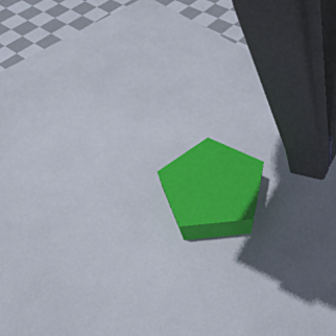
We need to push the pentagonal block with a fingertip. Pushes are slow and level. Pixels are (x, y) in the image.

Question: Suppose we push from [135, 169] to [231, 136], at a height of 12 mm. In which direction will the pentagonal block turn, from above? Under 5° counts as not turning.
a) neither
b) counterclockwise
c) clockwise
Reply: c
